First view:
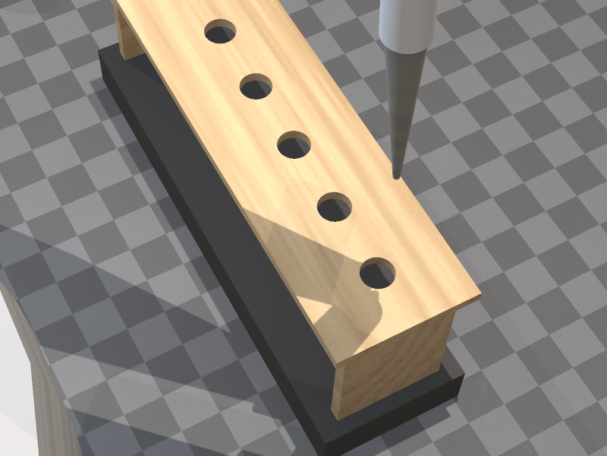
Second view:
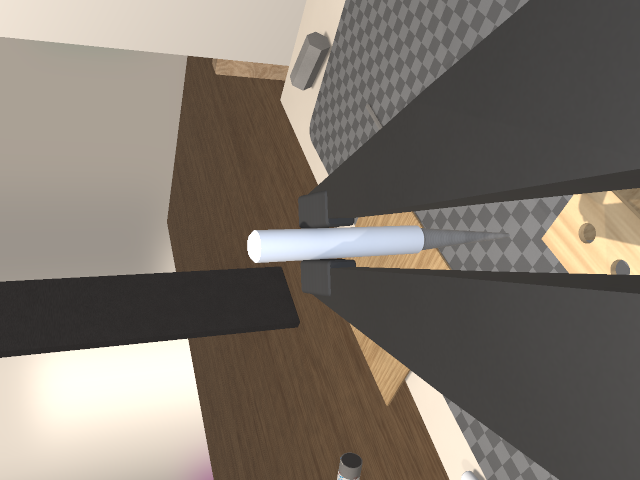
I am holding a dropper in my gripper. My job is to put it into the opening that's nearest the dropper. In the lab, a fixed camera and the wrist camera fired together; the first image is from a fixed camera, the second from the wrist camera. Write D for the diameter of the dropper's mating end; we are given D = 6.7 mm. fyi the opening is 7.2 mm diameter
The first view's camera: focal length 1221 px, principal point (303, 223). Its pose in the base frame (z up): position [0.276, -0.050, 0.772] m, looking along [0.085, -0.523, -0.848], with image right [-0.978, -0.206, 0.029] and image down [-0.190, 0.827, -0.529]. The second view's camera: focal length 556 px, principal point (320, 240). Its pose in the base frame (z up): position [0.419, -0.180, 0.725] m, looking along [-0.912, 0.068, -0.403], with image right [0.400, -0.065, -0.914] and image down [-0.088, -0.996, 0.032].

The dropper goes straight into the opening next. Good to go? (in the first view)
No. Swing the dropper's tail end 3 degrees right, pivoting on its leading end. Move the dropper 0.5 mm left. Then push it straight in.
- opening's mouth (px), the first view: (377, 272)
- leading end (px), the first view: (396, 176)
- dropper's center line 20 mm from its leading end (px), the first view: (401, 103)
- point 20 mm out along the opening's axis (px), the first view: (386, 219)
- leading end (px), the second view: (508, 235)
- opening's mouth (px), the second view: (587, 233)
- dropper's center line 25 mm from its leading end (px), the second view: (447, 238)
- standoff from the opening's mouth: 34.6 mm
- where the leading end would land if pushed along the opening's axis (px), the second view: (585, 232)
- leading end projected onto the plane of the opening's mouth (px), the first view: (380, 274)
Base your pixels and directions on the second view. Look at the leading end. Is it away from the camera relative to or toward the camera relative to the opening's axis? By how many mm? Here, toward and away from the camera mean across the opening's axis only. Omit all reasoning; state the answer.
away, 0.6 mm
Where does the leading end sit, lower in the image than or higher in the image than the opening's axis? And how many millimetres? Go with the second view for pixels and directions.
higher, 0.3 mm
